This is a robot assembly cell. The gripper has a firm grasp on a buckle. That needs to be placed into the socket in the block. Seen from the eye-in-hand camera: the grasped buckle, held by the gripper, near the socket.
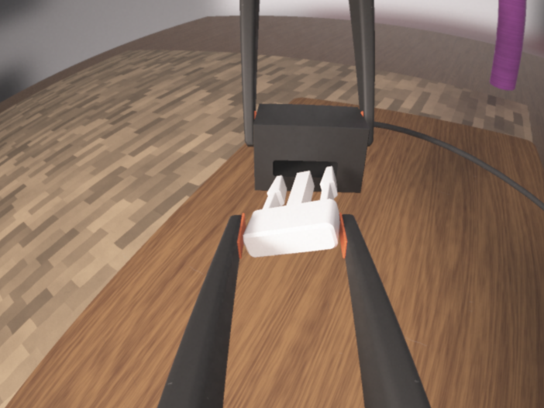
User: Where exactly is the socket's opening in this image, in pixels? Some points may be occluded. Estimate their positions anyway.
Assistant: (305, 169)

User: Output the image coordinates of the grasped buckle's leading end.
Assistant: (306, 179)

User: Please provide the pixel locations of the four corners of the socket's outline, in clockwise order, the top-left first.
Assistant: (272, 160), (338, 161), (336, 178), (272, 176)

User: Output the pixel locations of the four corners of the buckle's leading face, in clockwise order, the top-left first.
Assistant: (276, 176), (332, 166), (336, 181), (281, 191)

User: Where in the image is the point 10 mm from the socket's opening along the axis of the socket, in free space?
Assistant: (306, 180)

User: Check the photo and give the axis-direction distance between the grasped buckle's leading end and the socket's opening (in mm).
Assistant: 5.0 mm

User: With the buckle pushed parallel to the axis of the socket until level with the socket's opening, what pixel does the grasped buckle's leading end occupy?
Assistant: (305, 173)

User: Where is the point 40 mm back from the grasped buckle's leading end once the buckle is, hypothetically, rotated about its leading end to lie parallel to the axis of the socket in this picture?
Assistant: (310, 237)

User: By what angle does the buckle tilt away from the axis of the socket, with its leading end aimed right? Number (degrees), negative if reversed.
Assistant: 9.9

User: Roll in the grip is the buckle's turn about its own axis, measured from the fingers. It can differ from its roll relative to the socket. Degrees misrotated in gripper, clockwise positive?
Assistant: -16.4°

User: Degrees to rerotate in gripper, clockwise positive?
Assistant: +16.4°

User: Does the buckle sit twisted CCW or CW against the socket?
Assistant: It sits twisted 18.4° CCW.

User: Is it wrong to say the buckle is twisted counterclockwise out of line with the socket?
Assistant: No

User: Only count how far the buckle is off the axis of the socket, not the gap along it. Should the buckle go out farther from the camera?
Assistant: No

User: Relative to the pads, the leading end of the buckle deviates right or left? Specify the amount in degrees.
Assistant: Right, 10.0°
